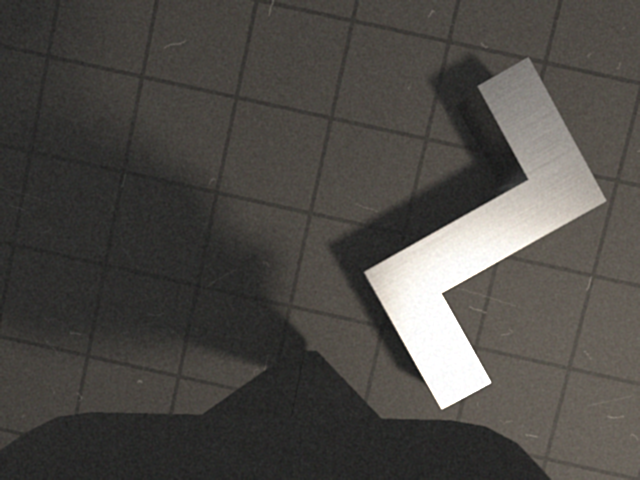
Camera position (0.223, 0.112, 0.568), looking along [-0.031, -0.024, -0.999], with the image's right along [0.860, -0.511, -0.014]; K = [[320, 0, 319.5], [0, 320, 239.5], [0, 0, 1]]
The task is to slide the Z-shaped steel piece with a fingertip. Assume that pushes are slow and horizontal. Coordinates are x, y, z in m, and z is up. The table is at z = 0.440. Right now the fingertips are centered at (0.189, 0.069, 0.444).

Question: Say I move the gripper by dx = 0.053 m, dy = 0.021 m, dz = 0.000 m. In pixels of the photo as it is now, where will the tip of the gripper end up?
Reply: (394, 252)

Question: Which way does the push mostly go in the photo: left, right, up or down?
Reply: up

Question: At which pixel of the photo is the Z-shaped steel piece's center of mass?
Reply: (472, 236)

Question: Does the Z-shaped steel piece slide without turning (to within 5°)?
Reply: No.
